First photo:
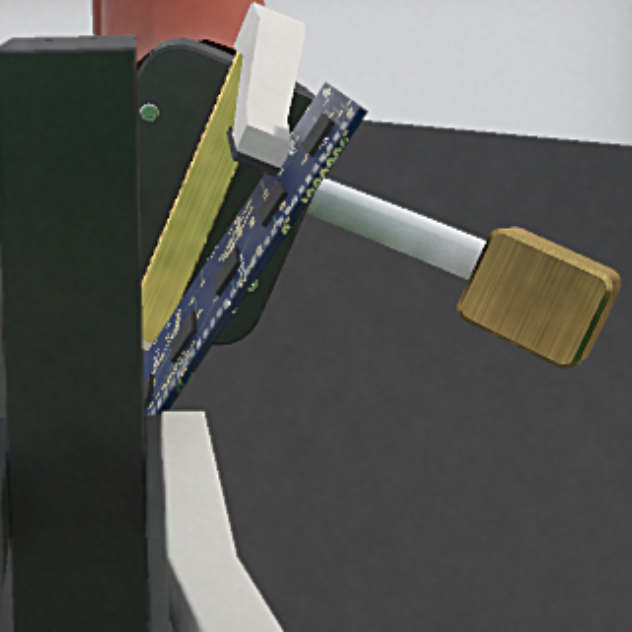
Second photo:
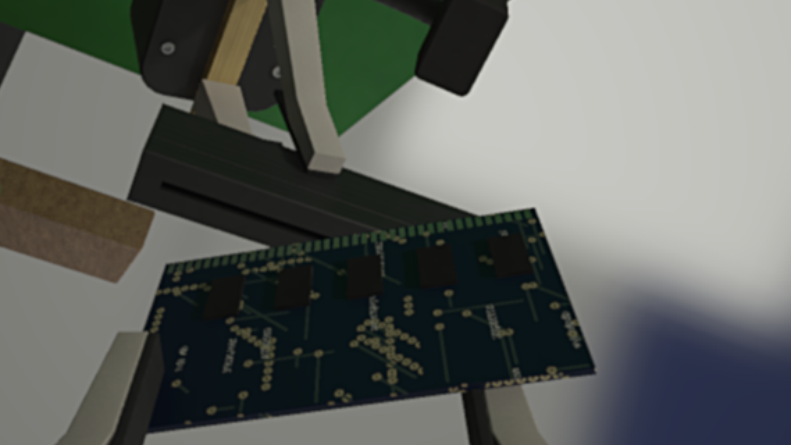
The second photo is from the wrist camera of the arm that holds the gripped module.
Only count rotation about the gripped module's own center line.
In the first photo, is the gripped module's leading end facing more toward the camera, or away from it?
toward

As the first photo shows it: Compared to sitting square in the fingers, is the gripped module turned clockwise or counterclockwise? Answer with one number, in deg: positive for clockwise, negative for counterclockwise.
10.3

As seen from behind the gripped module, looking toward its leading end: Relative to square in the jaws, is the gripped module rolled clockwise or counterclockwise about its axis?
counterclockwise
